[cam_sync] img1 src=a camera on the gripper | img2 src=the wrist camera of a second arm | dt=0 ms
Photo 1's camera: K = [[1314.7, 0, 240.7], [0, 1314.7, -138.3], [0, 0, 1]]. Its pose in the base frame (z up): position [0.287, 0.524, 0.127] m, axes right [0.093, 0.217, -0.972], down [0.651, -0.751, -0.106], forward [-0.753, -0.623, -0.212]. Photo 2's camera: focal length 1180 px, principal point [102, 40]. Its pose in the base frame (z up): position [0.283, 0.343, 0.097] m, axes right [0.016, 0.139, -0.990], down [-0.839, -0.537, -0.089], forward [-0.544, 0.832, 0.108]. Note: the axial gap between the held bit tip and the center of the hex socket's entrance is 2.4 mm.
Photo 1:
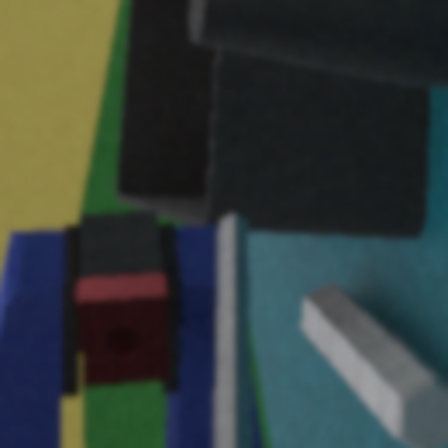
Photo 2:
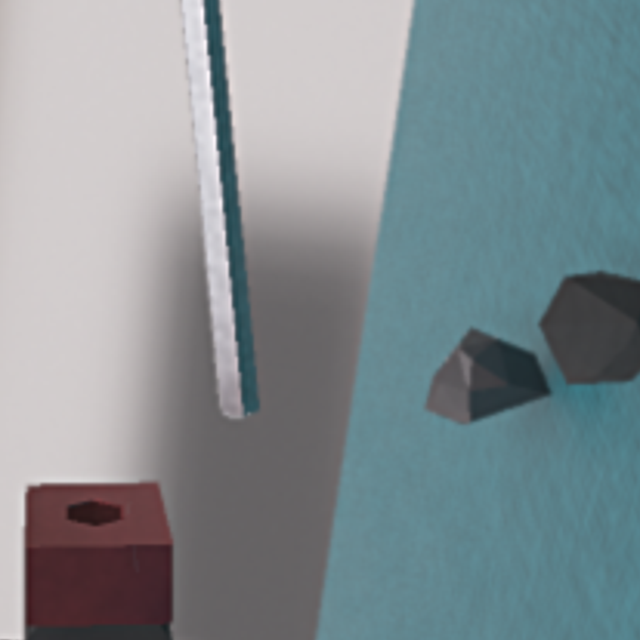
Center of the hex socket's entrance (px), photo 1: [124, 341]
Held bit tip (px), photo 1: [233, 227]
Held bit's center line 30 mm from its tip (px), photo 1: [233, 390]
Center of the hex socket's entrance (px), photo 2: [95, 512]
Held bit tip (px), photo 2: [240, 410]
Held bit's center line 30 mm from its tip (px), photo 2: [203, 37]
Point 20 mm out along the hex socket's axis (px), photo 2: [96, 219]
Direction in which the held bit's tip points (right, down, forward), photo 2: [0.10, 0.99, 0.05]
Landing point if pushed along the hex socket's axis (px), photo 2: [239, 439]
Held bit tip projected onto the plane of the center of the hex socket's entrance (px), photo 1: [231, 218]
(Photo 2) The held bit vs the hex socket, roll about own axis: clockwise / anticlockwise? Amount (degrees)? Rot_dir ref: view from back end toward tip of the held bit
Hard to tell from this view: somewhere between 5 deg clockwise and 23 deg anticlockwise. I'd look again from closer, or from another side.
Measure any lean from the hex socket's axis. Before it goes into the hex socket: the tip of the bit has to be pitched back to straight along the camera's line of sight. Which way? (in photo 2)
Toward the lens
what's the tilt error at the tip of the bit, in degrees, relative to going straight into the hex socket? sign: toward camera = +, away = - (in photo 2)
-3°
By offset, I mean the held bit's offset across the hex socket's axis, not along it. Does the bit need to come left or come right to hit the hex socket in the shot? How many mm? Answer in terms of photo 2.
Left, 11 mm
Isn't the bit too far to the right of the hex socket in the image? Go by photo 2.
Yes
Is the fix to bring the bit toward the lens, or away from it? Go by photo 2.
Toward the lens, 15 mm.
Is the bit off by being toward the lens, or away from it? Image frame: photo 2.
Away from the lens, 15 mm.
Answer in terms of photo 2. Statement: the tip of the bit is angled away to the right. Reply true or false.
true
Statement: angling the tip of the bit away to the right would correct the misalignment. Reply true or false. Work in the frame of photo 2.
false
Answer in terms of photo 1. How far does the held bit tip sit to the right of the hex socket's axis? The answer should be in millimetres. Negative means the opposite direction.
13
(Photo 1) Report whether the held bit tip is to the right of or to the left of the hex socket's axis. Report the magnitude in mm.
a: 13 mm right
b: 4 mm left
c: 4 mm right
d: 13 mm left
a
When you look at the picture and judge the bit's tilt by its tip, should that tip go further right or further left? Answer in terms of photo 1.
The tip should go further left.
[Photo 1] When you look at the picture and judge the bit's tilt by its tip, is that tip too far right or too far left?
The tip is too far right.
